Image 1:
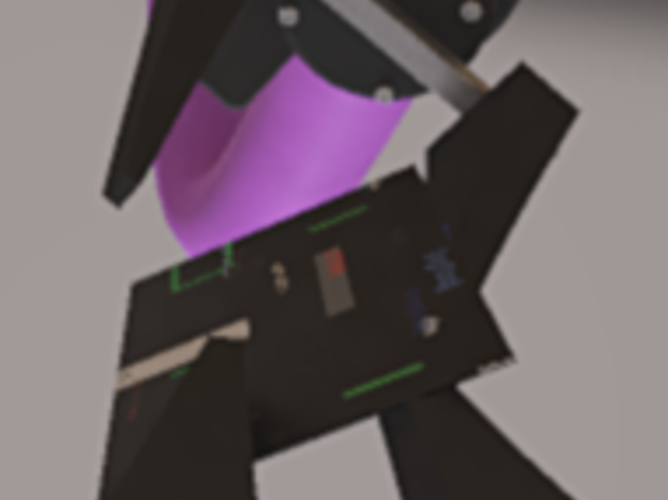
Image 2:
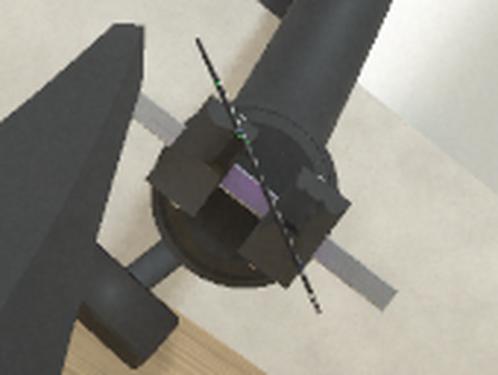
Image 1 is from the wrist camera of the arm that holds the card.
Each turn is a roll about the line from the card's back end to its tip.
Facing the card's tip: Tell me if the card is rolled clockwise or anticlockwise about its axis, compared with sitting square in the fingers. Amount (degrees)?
clockwise, 28.2°
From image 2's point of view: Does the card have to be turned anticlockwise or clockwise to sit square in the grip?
anticlockwise
